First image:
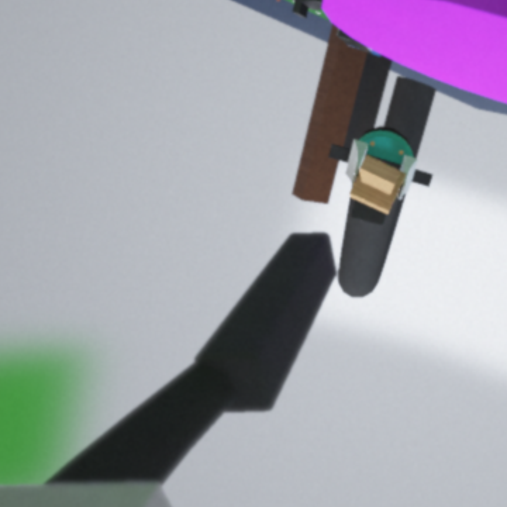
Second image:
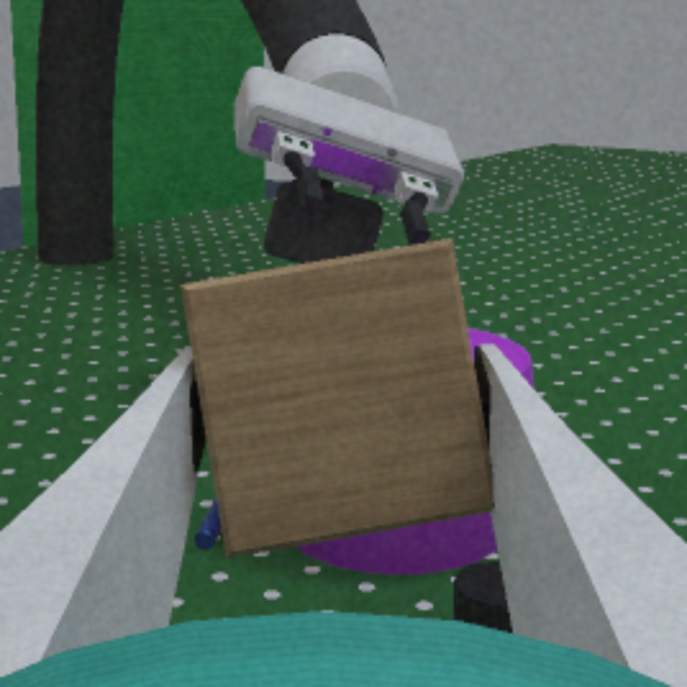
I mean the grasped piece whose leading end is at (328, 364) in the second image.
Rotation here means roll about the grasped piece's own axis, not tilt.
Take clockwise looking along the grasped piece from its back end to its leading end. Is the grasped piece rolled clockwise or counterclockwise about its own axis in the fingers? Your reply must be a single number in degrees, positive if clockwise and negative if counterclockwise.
-10
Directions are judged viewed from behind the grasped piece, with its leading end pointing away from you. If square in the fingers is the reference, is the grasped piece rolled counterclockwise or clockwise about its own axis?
counterclockwise
